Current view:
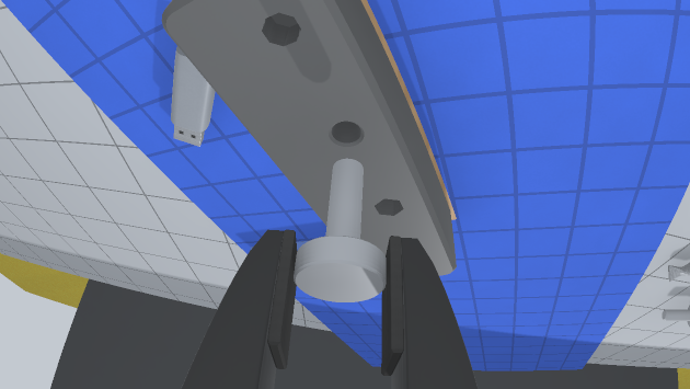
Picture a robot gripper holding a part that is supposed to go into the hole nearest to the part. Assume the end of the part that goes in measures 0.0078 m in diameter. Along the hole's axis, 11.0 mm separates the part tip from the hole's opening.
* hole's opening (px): (346, 134)
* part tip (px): (348, 166)
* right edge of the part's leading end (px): (359, 166)
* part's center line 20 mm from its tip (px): (343, 231)
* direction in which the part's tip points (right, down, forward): [0.09, -0.84, 0.53]
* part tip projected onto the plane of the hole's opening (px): (349, 136)
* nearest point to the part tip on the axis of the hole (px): (344, 164)
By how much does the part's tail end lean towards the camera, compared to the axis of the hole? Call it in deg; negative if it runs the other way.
0
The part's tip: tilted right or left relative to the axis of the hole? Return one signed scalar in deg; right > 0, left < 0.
+1
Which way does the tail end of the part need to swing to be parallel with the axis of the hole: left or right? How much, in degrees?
1° right
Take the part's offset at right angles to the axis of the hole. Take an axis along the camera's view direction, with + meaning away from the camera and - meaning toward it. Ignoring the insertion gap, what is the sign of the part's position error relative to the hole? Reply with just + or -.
+
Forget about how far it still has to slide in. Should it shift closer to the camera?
Yes
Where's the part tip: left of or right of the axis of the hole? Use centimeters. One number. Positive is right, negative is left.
+0.1
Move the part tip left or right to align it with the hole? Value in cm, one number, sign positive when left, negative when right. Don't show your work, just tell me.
+0.1
